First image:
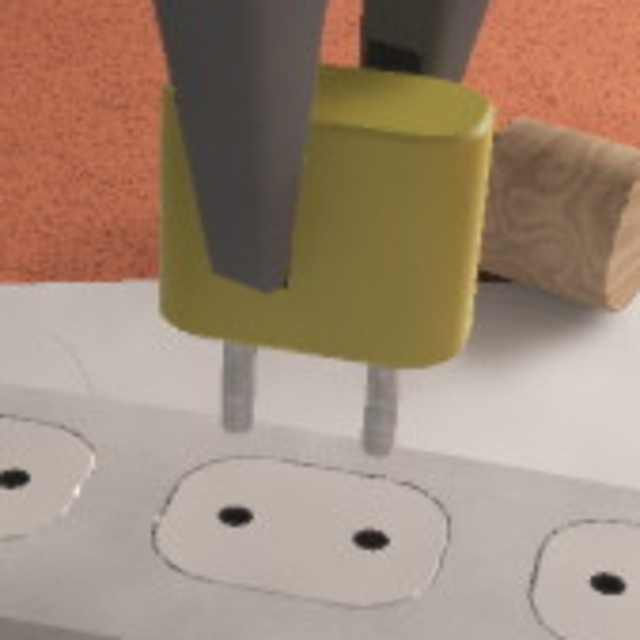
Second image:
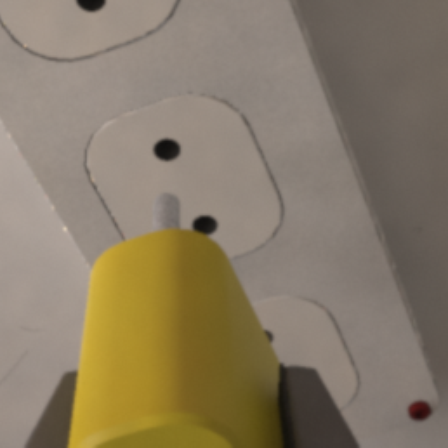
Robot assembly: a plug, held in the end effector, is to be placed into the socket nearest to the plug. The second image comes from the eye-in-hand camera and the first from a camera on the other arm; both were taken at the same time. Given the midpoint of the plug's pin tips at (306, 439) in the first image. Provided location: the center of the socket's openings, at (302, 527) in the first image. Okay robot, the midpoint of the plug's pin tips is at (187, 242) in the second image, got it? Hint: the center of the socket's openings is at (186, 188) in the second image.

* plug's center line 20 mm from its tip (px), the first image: (315, 306)
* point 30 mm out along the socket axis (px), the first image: (314, 337)
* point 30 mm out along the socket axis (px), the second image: (188, 310)
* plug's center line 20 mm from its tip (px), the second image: (189, 333)
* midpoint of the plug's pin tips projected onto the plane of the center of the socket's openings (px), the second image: (186, 189)
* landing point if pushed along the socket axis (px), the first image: (301, 527)
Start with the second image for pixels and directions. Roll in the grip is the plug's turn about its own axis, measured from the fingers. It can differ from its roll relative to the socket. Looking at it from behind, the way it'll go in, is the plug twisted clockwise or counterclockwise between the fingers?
counterclockwise
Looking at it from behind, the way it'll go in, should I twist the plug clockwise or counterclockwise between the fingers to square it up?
clockwise
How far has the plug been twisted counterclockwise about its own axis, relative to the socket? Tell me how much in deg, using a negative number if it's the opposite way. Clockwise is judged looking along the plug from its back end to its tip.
0.0
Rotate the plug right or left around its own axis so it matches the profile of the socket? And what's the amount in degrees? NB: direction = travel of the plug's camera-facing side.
0.0°
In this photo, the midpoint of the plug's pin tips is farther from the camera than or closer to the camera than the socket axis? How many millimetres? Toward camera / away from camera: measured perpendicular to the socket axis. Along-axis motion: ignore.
0.2 mm farther
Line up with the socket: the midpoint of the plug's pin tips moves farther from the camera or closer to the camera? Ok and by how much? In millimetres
0.2 mm closer
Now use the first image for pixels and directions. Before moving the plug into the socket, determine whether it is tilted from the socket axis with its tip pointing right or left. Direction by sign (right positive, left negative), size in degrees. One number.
0.0
